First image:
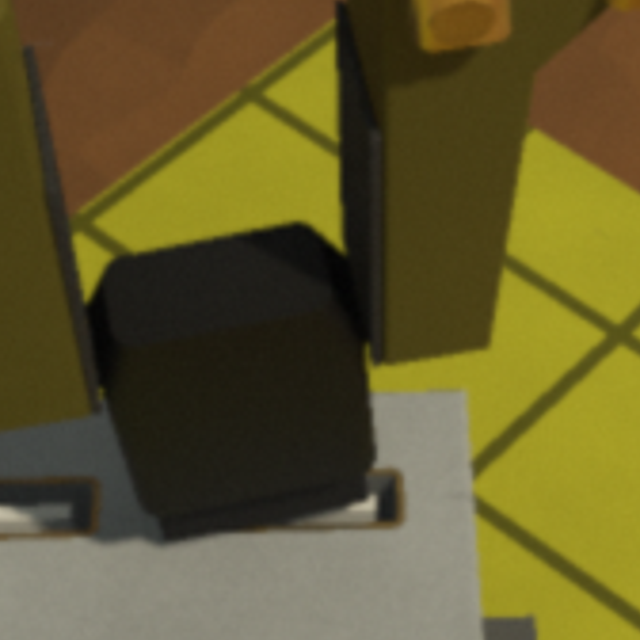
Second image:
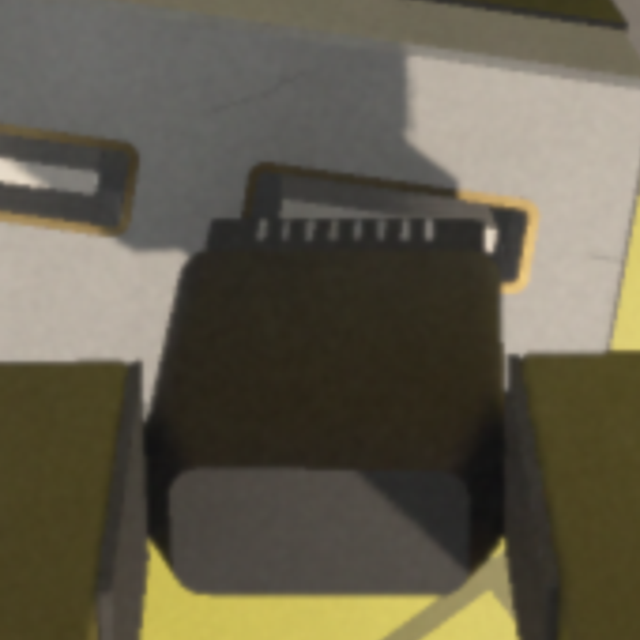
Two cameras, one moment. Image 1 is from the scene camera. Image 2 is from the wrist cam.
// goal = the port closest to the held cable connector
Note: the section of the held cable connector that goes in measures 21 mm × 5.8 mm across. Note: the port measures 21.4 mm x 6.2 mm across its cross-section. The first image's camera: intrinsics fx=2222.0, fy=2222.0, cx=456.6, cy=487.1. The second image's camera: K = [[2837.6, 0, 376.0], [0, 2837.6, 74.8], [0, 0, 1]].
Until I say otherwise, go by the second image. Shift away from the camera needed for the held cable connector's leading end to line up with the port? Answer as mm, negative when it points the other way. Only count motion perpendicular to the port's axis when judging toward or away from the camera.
-0.7
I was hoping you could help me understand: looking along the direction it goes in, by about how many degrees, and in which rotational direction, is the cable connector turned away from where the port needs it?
9.7° counterclockwise
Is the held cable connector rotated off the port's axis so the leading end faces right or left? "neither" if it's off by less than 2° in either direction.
Right
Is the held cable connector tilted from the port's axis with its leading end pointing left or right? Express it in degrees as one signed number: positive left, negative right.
-5.4
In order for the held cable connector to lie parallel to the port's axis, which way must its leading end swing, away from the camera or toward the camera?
Away
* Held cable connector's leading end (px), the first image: (262, 498)
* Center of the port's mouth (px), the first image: (293, 500)
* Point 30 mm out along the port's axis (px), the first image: (281, 310)
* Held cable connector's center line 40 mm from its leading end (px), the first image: (218, 294)
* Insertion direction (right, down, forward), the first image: [-0.02, 0.59, 0.81]
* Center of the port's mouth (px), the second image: (388, 228)
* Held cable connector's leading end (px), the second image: (347, 252)
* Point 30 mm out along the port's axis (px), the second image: (408, 345)
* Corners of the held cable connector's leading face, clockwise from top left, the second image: (209, 217), (484, 217), (484, 287), (212, 286)
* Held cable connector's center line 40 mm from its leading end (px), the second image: (321, 518)
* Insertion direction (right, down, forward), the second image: [-0.04, -0.21, 0.98]
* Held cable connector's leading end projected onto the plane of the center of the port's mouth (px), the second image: (346, 242)
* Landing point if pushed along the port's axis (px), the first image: (264, 514)
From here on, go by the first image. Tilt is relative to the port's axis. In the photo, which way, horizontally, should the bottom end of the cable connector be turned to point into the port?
Left
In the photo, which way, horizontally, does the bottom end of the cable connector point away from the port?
Right
